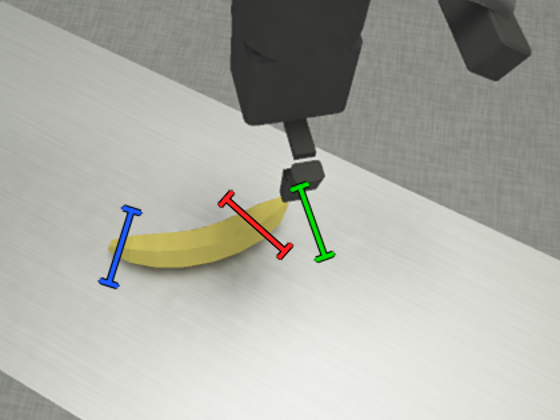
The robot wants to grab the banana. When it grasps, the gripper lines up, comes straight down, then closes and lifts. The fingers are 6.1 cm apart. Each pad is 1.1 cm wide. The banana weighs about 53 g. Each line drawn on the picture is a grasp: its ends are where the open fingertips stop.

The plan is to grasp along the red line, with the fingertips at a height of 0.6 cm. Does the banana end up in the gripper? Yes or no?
Yes
